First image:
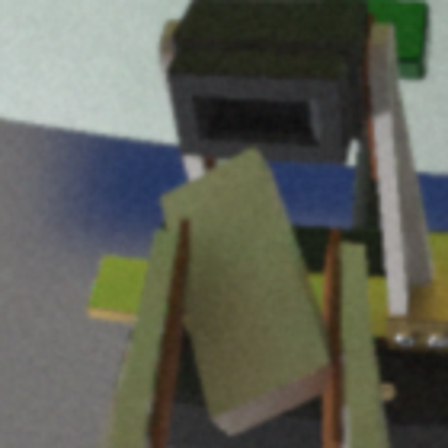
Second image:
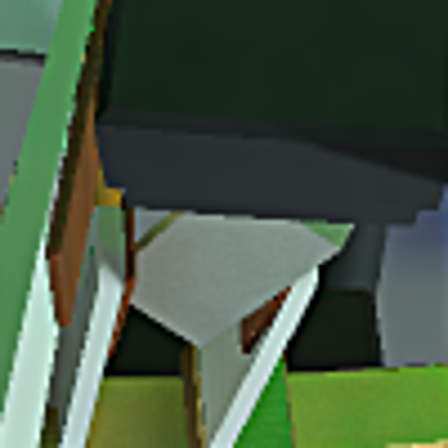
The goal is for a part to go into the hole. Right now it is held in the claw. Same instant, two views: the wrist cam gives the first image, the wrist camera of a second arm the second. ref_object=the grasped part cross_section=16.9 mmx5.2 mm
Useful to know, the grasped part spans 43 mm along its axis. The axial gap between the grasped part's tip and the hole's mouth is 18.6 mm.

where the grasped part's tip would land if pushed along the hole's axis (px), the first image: (241, 114)
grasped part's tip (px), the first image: (214, 182)
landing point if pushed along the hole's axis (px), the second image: (298, 135)
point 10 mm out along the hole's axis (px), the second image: (273, 178)

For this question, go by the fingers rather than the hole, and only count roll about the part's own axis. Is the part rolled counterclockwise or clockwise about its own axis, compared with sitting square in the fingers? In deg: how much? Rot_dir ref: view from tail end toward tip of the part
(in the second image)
counterclockwise, 31°

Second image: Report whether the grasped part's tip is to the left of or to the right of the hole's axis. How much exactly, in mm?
right, 2 mm

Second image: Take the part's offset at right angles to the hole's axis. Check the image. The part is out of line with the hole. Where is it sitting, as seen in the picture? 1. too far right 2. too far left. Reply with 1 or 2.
1
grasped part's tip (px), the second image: (292, 197)
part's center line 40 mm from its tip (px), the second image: (166, 297)
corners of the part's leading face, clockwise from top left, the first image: (160, 196), (254, 146), (269, 166), (177, 215)
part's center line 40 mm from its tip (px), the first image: (273, 381)
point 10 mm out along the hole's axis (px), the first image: (243, 155)

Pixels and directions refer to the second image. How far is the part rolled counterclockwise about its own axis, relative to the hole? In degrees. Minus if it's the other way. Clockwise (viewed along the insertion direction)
+22
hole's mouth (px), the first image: (256, 120)

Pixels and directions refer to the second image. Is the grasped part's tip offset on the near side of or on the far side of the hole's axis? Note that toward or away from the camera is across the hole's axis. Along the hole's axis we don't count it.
far side

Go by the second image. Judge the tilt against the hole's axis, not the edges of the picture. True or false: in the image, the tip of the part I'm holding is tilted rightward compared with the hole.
True

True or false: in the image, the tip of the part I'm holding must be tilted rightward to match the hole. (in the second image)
False
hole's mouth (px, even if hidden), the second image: (275, 144)

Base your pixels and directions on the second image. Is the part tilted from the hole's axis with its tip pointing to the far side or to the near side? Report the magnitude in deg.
far side, 5°

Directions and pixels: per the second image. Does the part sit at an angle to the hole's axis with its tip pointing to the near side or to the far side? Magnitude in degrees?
far side, 5°
